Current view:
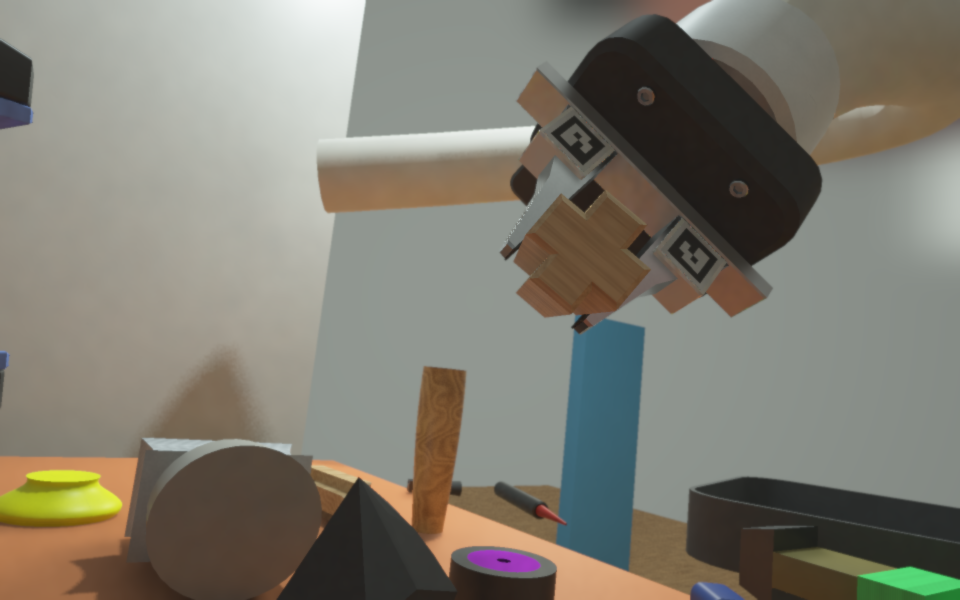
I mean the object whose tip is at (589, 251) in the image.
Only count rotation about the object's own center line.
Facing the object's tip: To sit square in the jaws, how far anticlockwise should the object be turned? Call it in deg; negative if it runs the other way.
-5
